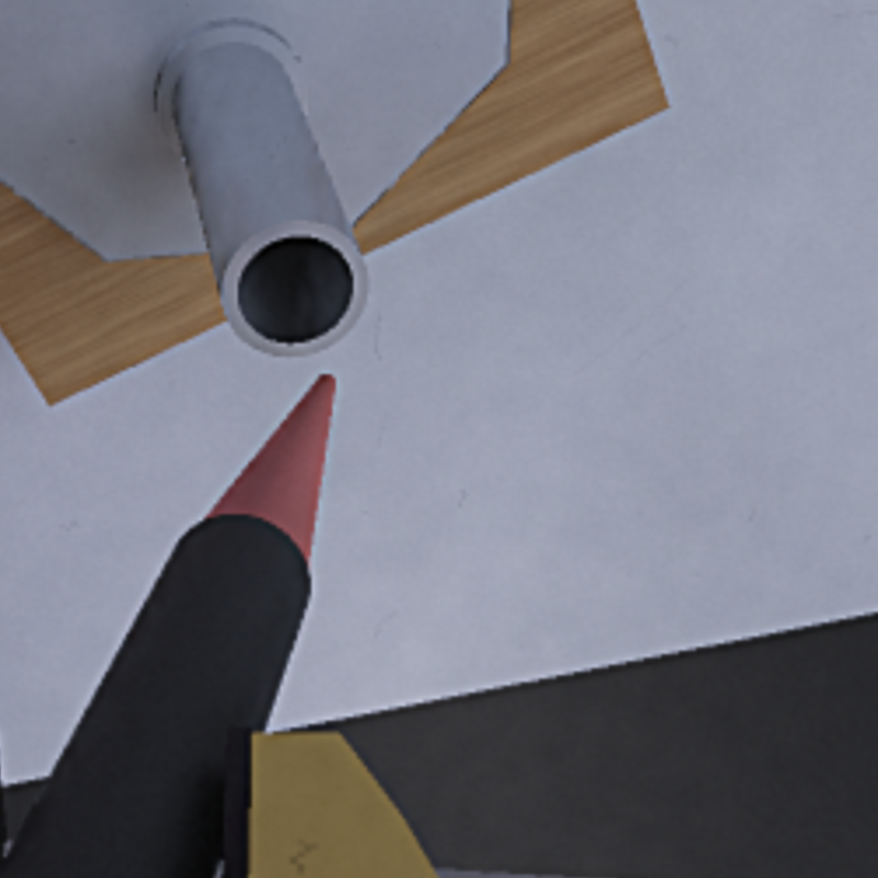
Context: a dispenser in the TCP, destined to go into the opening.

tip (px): [326, 383]
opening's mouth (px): [295, 290]
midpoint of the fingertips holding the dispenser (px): [115, 780]
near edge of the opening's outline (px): [278, 239]
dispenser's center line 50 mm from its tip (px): [247, 563]
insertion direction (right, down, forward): [-0.14, -0.61, 0.78]
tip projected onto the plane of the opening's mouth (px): [312, 341]
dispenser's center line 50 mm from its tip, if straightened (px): [424, 678]

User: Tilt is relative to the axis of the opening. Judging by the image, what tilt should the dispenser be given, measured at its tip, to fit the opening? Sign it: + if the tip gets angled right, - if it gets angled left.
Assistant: -12°

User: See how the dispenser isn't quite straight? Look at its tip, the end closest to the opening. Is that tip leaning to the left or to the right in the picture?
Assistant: Right

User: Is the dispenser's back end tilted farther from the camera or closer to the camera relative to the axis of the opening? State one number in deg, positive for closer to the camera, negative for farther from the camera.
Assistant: +17

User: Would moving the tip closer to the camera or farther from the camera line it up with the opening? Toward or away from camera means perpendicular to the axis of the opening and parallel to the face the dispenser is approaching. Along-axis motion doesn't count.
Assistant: closer

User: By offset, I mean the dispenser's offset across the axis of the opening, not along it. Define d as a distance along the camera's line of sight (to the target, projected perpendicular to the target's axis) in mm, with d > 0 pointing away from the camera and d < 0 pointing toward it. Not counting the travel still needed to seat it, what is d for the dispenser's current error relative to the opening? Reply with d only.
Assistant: 6.5
